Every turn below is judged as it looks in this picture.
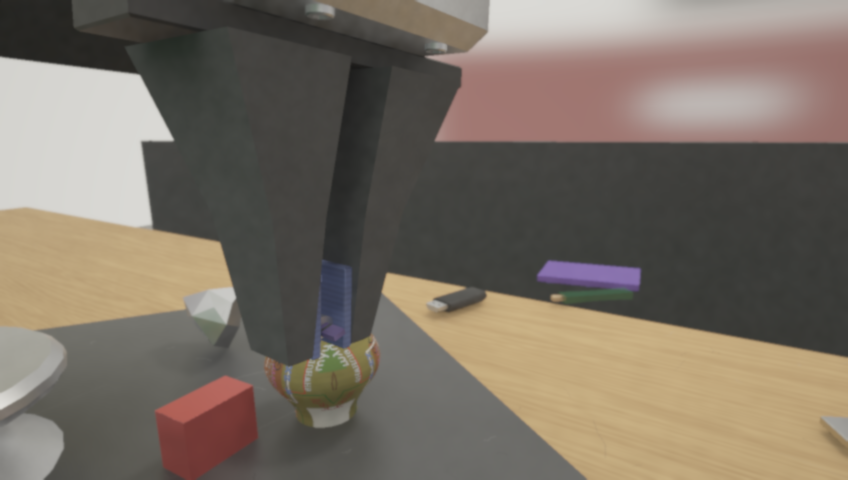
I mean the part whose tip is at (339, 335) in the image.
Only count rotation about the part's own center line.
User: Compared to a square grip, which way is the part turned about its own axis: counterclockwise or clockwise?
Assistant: counterclockwise
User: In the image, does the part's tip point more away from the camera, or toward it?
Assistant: toward
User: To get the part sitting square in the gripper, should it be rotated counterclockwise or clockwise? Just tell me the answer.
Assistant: clockwise
